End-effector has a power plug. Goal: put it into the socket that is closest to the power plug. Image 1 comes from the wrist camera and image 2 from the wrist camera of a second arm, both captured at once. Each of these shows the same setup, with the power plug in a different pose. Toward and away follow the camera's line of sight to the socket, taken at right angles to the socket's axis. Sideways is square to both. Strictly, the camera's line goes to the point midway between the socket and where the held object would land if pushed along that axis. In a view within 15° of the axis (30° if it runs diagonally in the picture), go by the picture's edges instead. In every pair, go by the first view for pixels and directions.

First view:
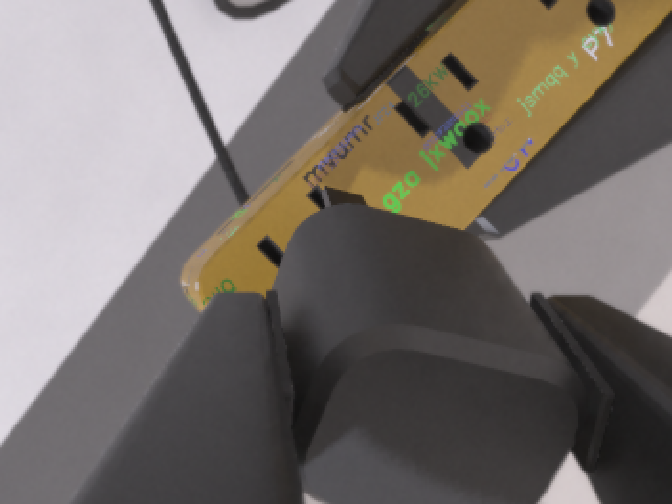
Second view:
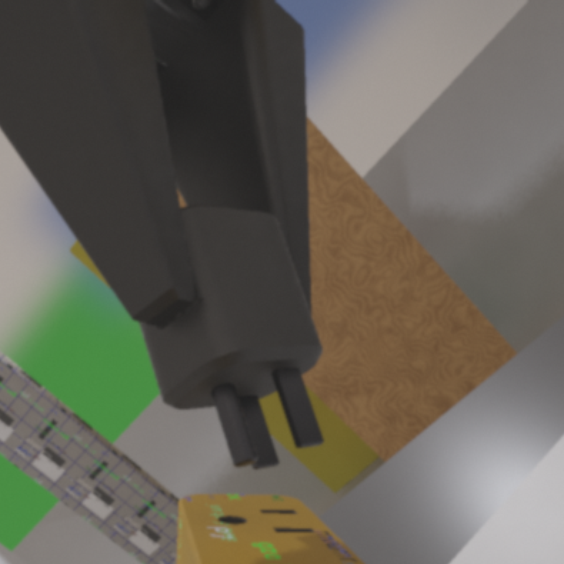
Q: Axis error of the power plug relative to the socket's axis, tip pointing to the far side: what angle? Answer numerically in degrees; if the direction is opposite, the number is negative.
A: 7
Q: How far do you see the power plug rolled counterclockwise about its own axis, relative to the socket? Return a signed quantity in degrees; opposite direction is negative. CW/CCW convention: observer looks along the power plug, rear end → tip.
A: 32
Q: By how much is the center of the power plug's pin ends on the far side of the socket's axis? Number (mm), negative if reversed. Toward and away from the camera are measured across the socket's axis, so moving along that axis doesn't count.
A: 2.6
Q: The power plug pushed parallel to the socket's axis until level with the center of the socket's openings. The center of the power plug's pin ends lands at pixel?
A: (335, 237)
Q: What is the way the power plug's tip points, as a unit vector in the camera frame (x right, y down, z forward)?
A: [-0.02, -0.39, 0.92]

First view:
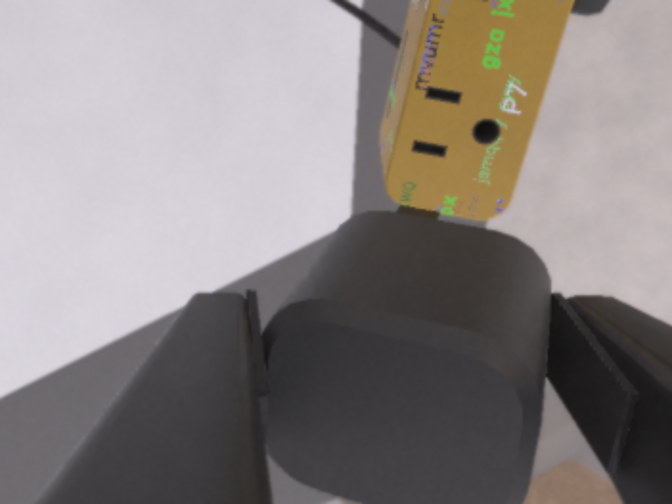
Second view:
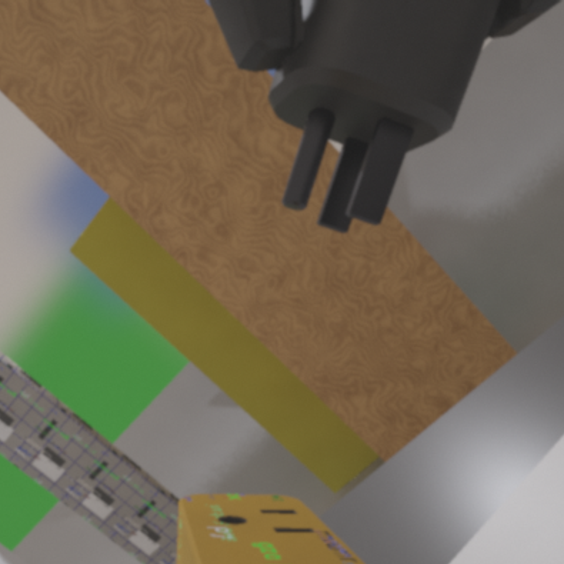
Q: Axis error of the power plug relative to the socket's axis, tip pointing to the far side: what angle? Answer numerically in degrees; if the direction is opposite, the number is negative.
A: 8
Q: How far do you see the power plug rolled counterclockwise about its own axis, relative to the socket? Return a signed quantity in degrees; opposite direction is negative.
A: 7
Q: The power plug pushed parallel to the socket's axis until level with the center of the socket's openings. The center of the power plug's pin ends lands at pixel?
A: (418, 136)
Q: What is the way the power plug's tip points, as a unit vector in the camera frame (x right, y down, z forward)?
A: [0.39, -0.29, 0.87]
